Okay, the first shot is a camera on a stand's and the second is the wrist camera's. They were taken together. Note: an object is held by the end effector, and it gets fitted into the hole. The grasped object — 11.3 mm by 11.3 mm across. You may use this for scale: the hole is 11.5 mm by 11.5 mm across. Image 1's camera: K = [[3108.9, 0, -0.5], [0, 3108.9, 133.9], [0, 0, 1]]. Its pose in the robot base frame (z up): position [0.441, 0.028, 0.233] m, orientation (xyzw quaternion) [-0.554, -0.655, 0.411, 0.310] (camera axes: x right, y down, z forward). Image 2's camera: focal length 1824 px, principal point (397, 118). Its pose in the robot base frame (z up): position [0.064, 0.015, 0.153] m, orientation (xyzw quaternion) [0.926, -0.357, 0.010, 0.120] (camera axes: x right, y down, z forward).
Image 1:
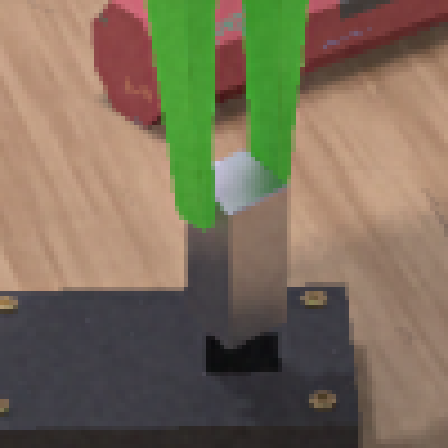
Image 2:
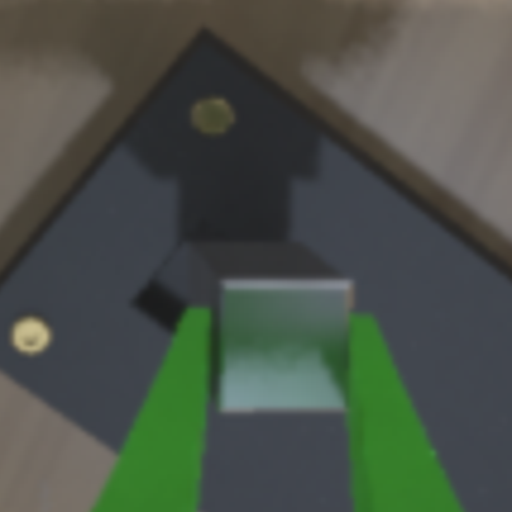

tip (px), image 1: (236, 317)
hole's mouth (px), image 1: (242, 352)
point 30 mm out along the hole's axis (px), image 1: (239, 187)
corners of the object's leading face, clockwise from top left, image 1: (185, 313), (242, 284), (287, 322), (229, 352)
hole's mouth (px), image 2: (209, 294)
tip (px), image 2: (243, 296)
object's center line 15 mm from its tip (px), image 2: (264, 321)
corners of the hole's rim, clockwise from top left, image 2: (201, 221), (286, 285), (218, 366), (132, 303)
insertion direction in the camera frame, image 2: [-0.10, -0.22, 0.97]
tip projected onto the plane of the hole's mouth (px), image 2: (241, 269)
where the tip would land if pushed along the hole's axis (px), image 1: (237, 366)

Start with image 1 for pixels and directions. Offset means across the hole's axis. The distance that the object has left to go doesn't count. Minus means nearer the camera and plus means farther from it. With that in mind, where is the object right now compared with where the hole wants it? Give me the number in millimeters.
-4.3 mm

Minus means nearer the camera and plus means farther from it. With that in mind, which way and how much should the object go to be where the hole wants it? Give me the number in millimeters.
+4.3 mm

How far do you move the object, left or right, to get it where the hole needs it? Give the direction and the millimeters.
0.9 mm right

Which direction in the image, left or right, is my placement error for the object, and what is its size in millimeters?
Left, 0.9 mm

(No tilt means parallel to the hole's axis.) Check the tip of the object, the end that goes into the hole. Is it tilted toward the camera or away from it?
Away from it
